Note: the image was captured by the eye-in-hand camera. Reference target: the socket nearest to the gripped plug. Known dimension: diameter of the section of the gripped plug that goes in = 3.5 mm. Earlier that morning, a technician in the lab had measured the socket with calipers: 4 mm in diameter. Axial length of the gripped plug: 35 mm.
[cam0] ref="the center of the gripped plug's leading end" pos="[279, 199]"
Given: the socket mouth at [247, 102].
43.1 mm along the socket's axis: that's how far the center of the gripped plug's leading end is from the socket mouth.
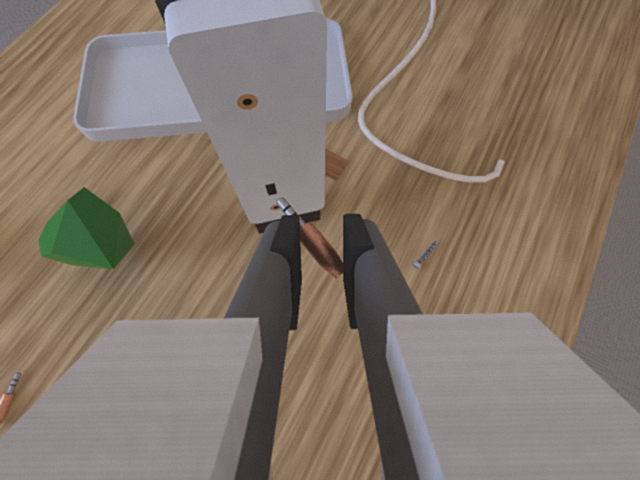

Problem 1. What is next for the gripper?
Tilt the gripped plug's tail end 26° left and 8° towards the camera, pivoting on its leading end. Shift the gripped plug 3.8 mm left and 3.6 mm towards the camera. Then guide it straight in.
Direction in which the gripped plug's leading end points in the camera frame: [-0.63, -0.76, 0.14]
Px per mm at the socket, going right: 2.6
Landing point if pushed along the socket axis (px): [258, 106]
